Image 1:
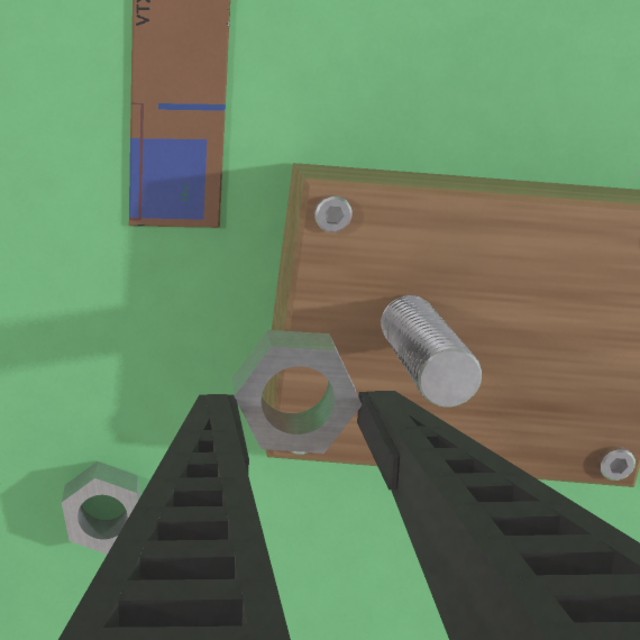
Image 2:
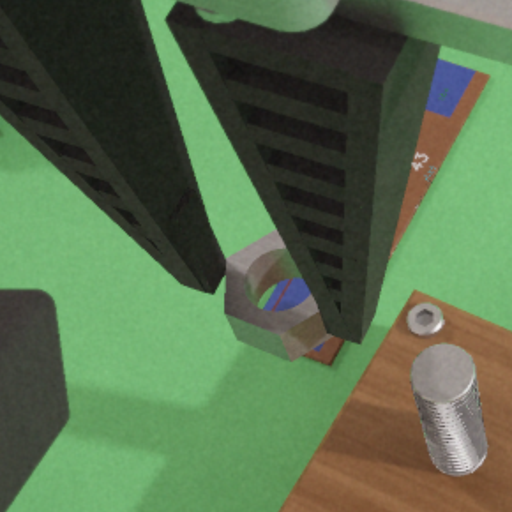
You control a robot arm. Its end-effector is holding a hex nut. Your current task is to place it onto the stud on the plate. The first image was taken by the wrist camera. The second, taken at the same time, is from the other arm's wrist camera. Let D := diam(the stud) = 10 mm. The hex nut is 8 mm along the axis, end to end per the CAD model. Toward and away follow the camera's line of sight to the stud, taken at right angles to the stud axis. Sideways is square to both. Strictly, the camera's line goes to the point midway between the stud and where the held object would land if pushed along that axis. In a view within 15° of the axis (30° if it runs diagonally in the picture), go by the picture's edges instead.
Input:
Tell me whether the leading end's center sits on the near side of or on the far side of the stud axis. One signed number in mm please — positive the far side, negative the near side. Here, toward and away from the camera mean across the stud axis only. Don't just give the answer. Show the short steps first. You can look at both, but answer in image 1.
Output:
Image 1: leading end at (292, 381), stud at (450, 379)
Image 2: leading end at (292, 308), stud at (442, 372)
Let g be the gap along the axis, d the offset away from image 1's camera, and s the offset to the right in image 1
s ≈ -21.1 mm
In image 1 it looks -12.9 mm out along the axis: 0.43 g + 0.89 d + 0.13 s = -12.9
In image 2 it looks 14.0 mm out along the axis: 0.44 g - 0.9 d - 0.07 s = 14.0
Solving: g = 2.6 mm, d = -12.7 mm
So: -12.7
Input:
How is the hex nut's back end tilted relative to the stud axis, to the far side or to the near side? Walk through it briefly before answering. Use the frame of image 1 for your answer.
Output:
If it were straight, the hex nut would be seen about 22° from end-on
It's seen about 20° from end-on
Its back end leans 22 - 20 = 2° to the near side, so its leading end points to the far side
So: near side
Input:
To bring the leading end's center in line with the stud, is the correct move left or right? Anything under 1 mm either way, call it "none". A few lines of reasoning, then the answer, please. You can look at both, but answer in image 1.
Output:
Leading end at (292, 381), stud at (450, 379)
Gap along the axis ≈ 2.6 mm
Pushed straight on, it lands at (290, 375)
Its miss has a component of 139.1 px left
Scale that way ≈ 6.6 px/mm
Offset = 139.1 / 6.6 = 21.1 mm
So: right
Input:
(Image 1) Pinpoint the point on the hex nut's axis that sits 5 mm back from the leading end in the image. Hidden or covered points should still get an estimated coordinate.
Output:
(295, 392)
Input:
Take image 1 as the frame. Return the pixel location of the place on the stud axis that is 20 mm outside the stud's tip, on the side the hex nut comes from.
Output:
(489, 431)
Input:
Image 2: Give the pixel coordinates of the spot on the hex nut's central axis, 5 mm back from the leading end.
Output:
(285, 291)
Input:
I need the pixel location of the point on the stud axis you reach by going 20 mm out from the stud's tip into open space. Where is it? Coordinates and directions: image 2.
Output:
(429, 308)
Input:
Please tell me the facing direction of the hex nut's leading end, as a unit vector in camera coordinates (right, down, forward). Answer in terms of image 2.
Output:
[0.04, 0.55, 0.84]
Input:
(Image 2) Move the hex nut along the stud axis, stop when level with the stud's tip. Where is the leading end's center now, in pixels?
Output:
(295, 316)
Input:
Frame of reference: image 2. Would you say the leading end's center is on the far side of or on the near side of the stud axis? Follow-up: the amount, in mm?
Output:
16.3 mm to the far side
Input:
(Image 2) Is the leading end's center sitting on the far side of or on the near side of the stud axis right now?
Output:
far side
